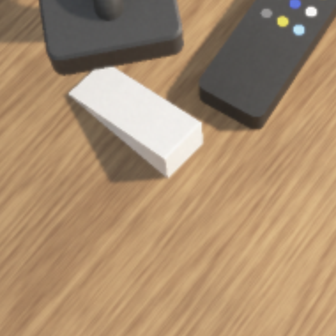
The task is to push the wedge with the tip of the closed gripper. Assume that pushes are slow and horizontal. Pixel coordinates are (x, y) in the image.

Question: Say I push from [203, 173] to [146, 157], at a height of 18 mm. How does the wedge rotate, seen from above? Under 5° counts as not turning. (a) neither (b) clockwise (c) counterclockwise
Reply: b
